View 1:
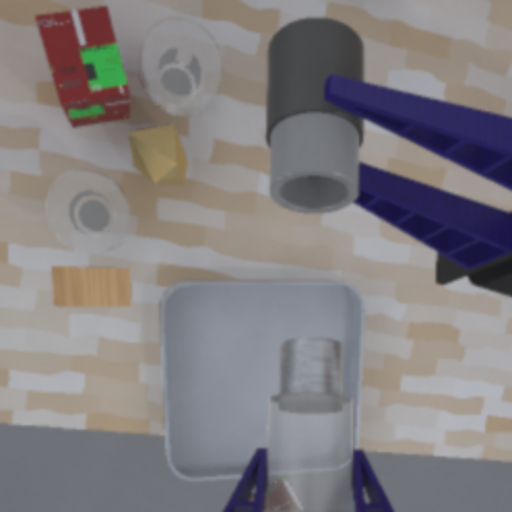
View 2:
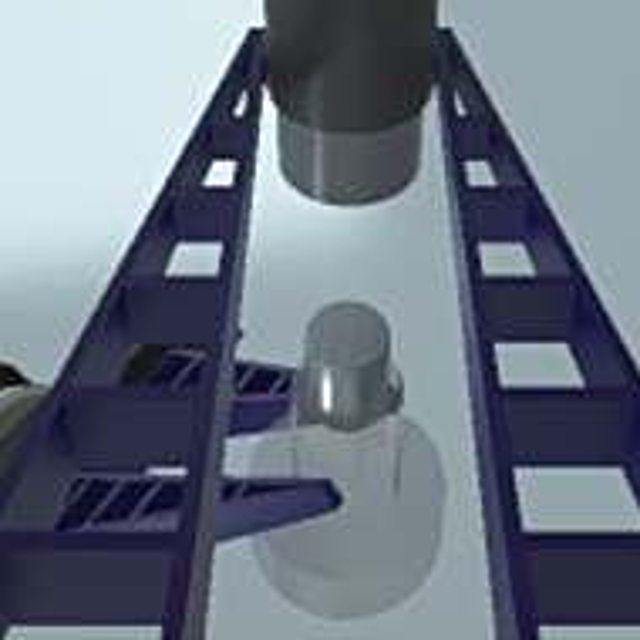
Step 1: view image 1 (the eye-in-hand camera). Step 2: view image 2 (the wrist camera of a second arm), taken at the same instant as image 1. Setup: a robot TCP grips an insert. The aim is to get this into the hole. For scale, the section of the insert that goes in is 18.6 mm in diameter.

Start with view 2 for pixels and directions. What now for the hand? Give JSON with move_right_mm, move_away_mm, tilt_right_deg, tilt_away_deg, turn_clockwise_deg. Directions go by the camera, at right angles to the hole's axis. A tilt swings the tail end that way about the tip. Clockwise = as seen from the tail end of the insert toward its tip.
{"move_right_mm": 0.0, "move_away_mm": 0.0, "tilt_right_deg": 0, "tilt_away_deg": 0, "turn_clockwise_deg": 0}
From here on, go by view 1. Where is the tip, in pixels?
x=311, y=344
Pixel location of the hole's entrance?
x=313, y=194
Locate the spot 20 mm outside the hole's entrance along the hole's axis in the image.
x=312, y=257
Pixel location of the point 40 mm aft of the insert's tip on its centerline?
x=309, y=479
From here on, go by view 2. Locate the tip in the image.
x=347, y=332
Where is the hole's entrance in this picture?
x=349, y=158
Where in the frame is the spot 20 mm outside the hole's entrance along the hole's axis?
x=348, y=237
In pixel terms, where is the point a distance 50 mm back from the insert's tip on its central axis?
x=346, y=481
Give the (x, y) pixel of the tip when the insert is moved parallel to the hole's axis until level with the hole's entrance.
x=349, y=158
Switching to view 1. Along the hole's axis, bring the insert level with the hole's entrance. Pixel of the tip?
x=313, y=194
